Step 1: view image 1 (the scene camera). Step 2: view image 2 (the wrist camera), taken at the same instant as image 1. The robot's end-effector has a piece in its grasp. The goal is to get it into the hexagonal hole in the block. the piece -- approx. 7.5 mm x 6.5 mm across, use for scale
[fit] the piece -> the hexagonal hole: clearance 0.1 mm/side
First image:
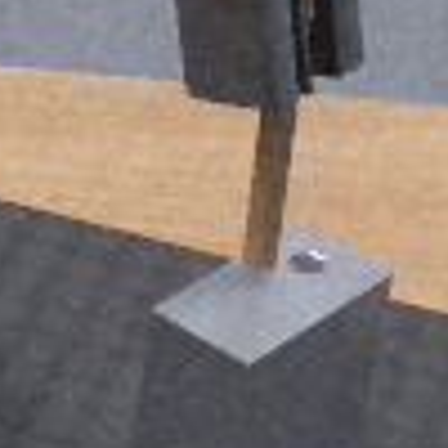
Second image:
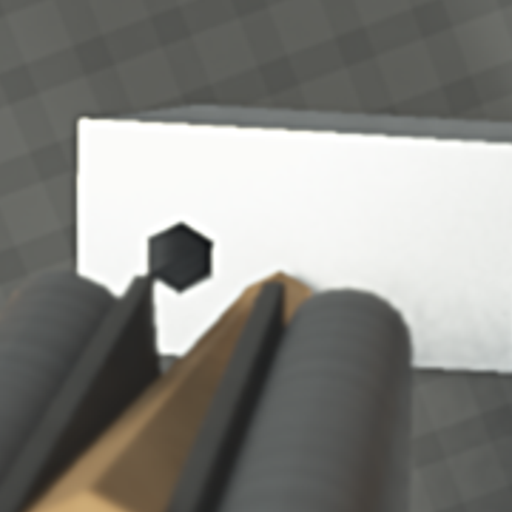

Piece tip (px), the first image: [259, 261]
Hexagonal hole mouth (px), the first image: [306, 262]
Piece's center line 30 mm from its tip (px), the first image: [276, 128]
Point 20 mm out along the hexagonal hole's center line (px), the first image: [322, 174]
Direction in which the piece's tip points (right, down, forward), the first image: [-0.05, 0.76, 0.65]
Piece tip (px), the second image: [278, 304]
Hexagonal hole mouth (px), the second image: [180, 257]
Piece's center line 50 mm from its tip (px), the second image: [181, 435]
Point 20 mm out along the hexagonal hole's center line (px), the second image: [125, 288]
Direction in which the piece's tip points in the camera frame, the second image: [-0.06, -0.15, 0.99]
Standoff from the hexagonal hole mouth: 3.2 mm
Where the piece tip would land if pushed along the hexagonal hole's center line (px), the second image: [284, 299]
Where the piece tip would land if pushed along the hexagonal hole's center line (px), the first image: [257, 274]
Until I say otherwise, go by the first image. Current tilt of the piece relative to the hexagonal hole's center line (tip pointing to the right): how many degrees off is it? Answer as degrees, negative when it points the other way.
1.6
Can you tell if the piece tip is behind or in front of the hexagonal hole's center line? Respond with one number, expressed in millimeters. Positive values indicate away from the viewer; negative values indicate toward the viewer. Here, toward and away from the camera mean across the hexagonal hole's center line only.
-7.0
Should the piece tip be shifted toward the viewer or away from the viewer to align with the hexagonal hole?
Away
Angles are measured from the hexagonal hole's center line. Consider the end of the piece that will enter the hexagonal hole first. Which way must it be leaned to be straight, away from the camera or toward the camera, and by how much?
Toward the camera, 2.0°
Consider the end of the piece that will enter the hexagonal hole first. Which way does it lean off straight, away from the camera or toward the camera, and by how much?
Away from the camera, 2.0°
